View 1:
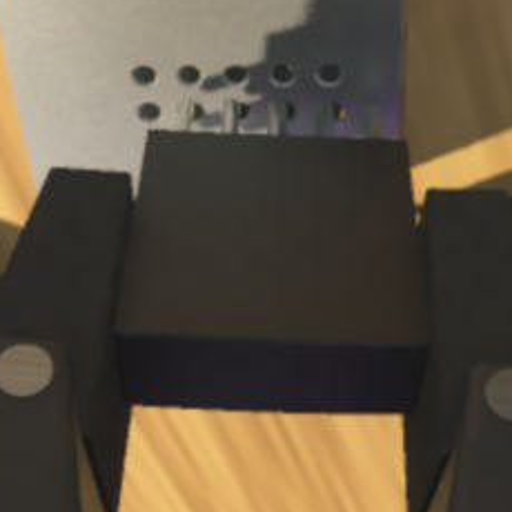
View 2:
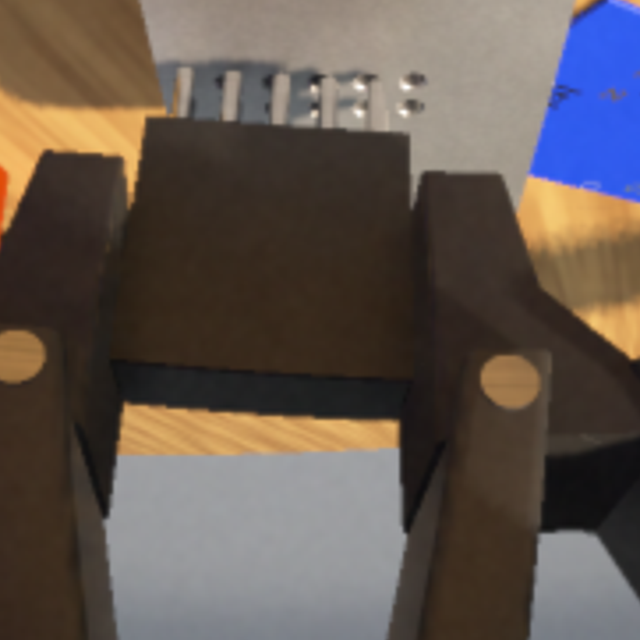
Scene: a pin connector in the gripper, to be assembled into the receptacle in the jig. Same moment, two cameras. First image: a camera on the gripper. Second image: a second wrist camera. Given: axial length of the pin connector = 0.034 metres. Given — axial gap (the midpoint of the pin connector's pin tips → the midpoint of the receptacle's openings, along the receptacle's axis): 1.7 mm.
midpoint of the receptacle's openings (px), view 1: (237, 94)

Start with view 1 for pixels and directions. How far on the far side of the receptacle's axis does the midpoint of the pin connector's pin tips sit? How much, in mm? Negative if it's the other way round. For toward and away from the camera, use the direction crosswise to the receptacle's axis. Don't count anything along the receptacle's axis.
2.3

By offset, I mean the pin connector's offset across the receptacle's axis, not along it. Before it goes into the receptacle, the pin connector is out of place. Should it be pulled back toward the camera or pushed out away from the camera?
Pulled back
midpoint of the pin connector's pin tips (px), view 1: (276, 125)

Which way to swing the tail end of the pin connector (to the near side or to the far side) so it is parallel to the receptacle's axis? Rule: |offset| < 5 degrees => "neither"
neither

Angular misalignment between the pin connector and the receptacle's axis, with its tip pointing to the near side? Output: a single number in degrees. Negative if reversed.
2
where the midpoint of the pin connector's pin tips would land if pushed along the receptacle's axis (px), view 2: (281, 80)

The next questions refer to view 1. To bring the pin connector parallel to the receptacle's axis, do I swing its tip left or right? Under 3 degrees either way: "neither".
neither
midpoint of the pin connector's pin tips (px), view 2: (280, 93)

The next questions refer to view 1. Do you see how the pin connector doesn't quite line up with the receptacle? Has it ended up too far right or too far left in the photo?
It's ended up too far right.
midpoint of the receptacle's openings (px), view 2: (320, 95)

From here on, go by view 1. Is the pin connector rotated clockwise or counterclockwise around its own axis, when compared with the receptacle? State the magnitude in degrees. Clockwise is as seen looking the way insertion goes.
5 degrees clockwise

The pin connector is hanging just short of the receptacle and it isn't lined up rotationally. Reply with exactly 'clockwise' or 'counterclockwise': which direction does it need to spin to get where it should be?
counterclockwise
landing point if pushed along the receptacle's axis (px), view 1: (277, 115)
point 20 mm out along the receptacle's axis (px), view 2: (320, 259)
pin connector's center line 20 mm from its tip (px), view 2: (269, 258)

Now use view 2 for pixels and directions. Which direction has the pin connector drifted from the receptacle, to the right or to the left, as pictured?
It has drifted to the left.

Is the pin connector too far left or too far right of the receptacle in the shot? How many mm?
Left, 4.4 mm

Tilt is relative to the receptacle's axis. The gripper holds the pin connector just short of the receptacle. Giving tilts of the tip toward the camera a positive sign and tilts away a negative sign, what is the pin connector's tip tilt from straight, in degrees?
-2°

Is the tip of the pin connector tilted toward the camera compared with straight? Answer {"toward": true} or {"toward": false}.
{"toward": false}
